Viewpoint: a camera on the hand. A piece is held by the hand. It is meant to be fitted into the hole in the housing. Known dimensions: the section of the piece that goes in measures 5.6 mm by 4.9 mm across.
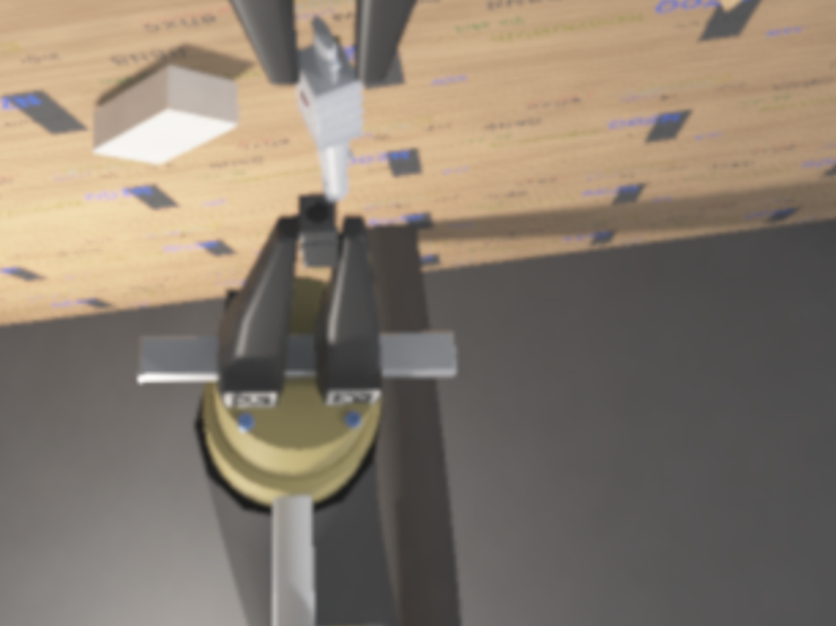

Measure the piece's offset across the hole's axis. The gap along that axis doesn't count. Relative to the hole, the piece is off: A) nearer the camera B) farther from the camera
B

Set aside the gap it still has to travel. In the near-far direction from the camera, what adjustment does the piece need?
Move it nearer the camera.

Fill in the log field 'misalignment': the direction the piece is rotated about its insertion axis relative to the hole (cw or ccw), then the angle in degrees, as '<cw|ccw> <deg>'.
ccw 21

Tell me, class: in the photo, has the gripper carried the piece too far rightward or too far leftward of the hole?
It has carried it too far rightward.
